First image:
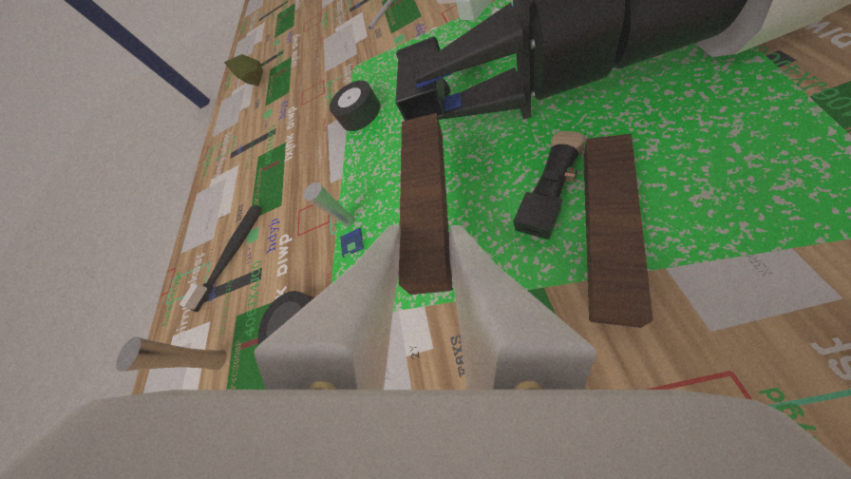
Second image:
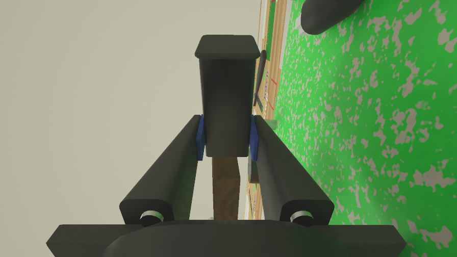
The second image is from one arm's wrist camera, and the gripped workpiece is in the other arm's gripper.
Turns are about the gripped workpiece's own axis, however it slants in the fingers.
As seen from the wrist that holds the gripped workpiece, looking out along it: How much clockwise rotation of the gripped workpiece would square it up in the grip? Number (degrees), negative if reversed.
15

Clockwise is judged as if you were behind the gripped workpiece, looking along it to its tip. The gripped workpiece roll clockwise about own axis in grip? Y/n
No

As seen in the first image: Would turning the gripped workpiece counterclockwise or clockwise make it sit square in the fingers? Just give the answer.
Clockwise

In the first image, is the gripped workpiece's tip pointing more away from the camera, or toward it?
Away
